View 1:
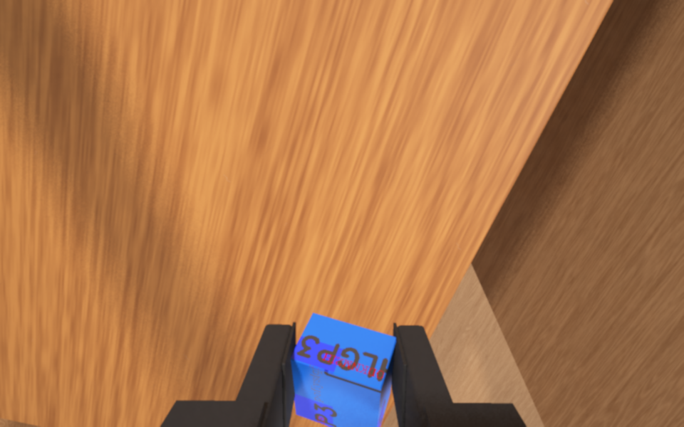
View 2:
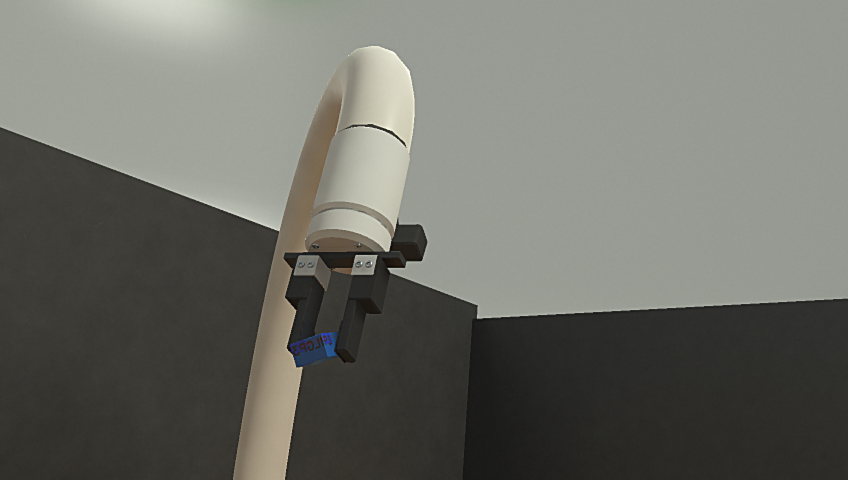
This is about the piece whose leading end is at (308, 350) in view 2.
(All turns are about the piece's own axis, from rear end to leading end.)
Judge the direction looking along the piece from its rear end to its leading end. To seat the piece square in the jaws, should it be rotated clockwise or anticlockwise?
Anticlockwise
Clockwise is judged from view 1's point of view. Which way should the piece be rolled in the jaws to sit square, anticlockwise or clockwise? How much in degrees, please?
Anticlockwise, 19.3°
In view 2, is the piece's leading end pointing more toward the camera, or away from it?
Toward
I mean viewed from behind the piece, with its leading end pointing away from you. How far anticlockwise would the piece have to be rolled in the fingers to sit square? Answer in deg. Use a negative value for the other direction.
19.3
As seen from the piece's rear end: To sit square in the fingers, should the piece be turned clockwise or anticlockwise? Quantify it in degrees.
Anticlockwise, 19.3°
